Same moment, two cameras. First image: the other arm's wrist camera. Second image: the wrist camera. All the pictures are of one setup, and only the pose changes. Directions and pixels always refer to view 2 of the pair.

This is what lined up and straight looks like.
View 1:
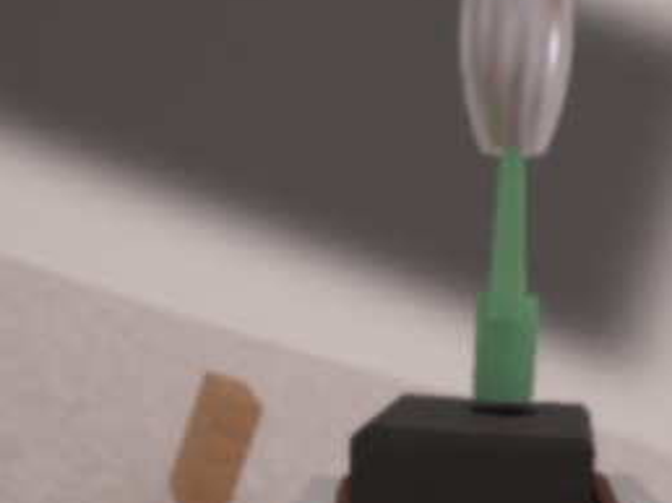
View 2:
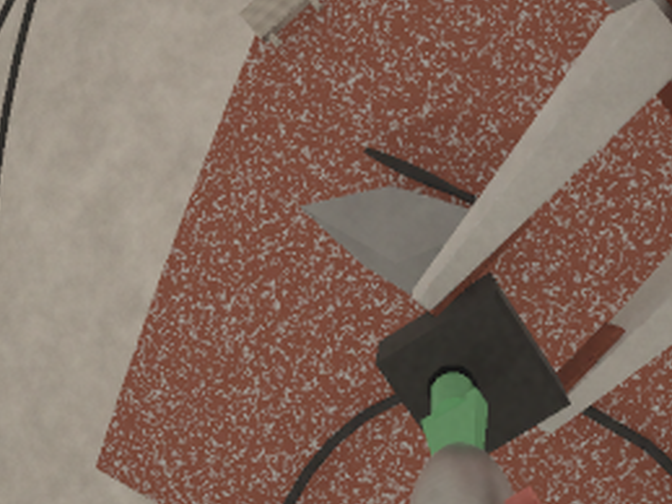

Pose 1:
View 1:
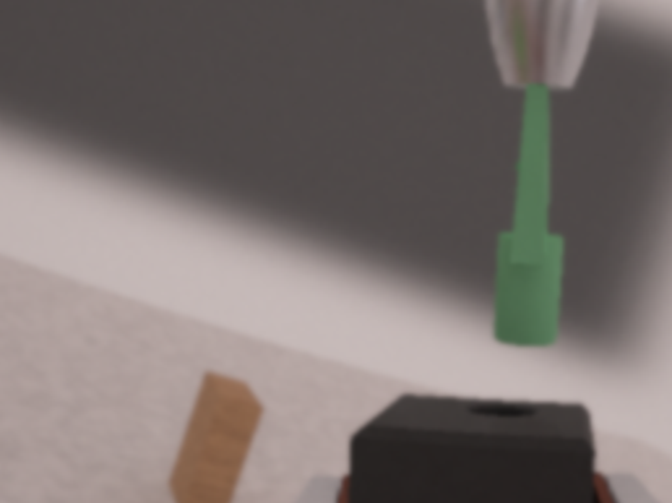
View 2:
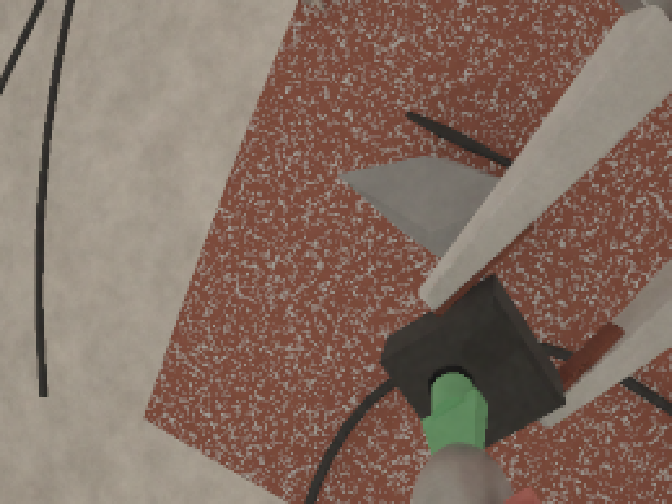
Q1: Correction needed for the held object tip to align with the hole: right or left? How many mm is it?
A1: left, 0.3 mm
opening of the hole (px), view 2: (451, 387)
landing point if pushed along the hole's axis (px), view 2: (455, 371)

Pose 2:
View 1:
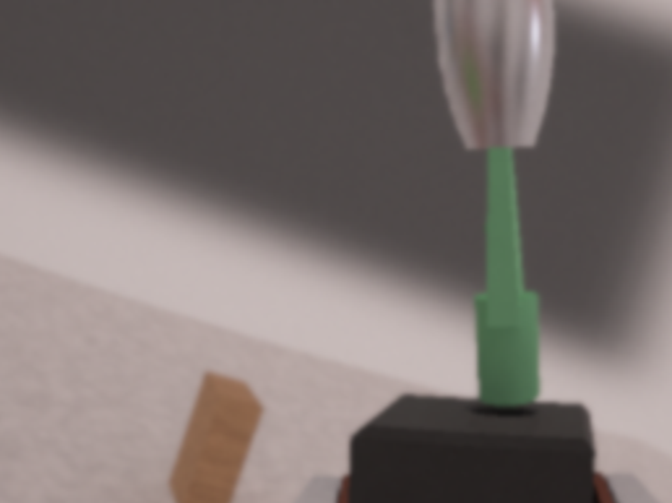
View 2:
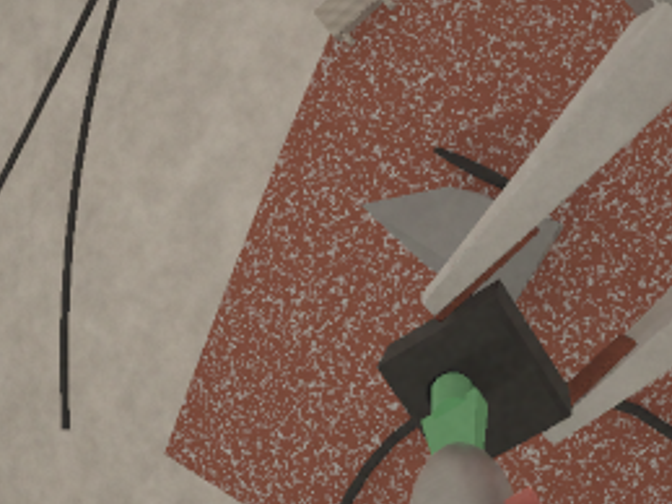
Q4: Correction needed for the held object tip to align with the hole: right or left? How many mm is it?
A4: left, 0.1 mm
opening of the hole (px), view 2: (451, 394)
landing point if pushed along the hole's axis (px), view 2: (453, 388)

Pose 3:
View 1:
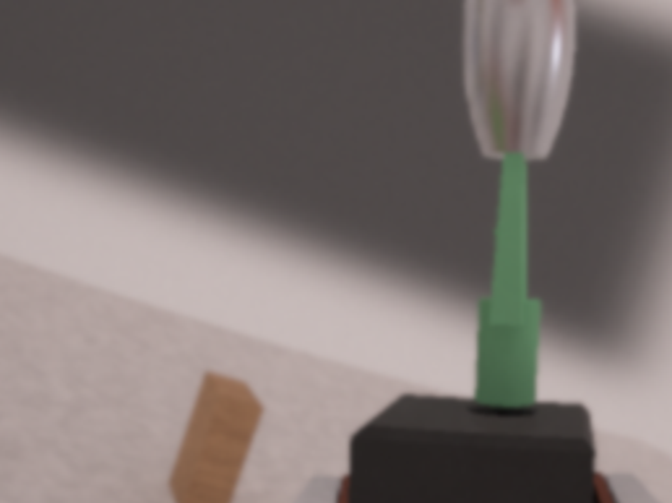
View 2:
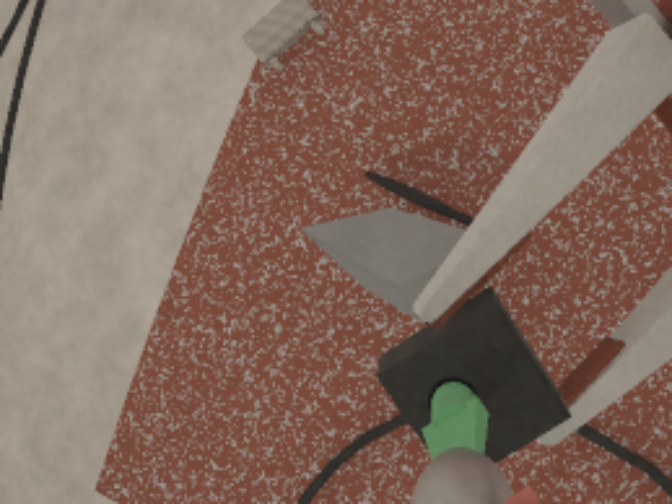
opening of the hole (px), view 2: (453, 401)
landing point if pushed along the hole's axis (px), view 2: (453, 399)
